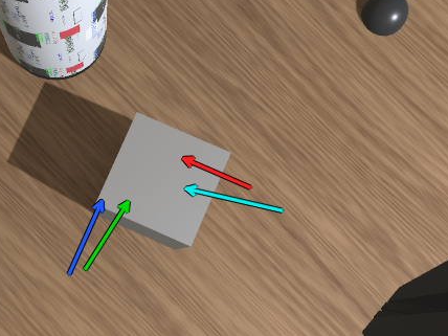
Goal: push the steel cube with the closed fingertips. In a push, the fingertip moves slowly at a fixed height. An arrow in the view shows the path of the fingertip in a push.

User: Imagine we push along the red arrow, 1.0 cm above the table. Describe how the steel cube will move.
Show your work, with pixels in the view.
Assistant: The push goes from [249, 187] to [183, 158].
In the view, it goes mostly left.
The center of mass is at [157, 186]. Projected to the push's height, it's at [154, 191].
The push's line passes above the center of mass.
Pushing left, above the center of mass, turns it counterclockwise.
Answer: It slides, and turns counterclockwise by about 30° (seen from above).
